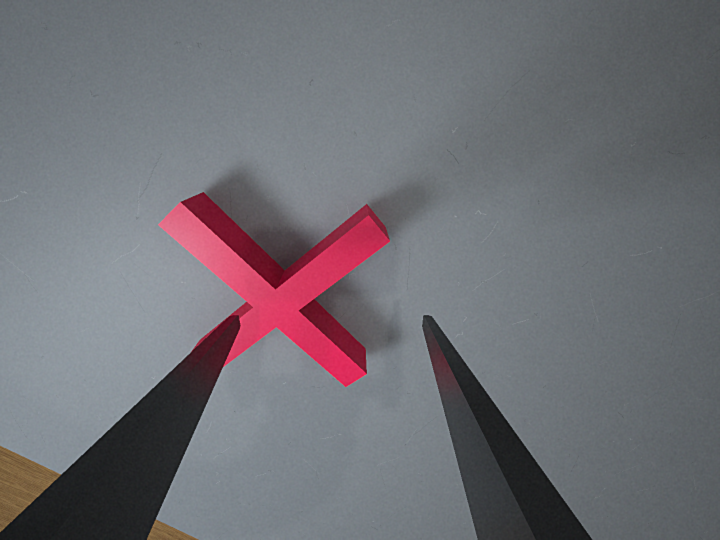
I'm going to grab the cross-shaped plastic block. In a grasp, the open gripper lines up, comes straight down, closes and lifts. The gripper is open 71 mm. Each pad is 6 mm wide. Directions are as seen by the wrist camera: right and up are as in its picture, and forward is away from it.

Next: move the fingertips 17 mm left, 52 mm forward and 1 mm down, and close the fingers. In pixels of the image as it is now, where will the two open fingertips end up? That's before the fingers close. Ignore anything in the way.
(245, 306) and (372, 306)

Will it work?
No.

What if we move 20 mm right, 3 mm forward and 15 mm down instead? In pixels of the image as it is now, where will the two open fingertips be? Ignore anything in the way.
(293, 357) and (470, 357)

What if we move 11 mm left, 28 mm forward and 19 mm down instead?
(239, 351) and (388, 351)

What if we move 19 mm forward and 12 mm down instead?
(256, 341) and (414, 340)

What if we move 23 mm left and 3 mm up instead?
(179, 312) and (363, 312)

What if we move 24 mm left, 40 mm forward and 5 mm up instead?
(223, 298) and (360, 299)

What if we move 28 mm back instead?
(202, 336) and (441, 335)

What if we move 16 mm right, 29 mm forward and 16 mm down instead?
(296, 343) and (443, 343)

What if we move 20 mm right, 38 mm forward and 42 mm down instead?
(307, 389) and (445, 388)
